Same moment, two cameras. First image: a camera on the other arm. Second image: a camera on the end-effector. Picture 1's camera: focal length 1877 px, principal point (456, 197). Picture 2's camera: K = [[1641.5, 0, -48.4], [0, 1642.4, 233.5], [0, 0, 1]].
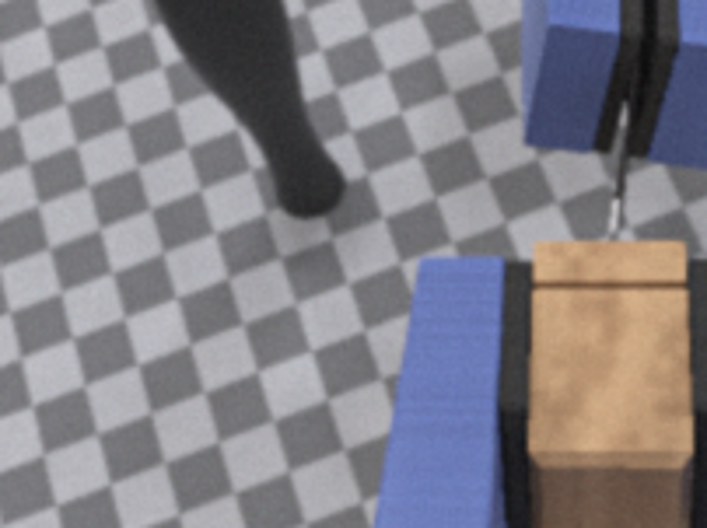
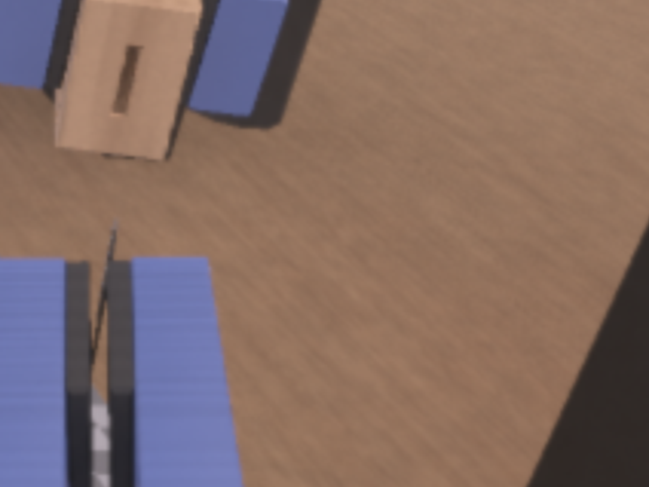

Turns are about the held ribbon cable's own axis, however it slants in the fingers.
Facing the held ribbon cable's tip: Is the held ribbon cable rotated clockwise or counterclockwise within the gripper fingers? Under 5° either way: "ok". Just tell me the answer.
counterclockwise
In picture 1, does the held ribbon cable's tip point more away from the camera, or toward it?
toward
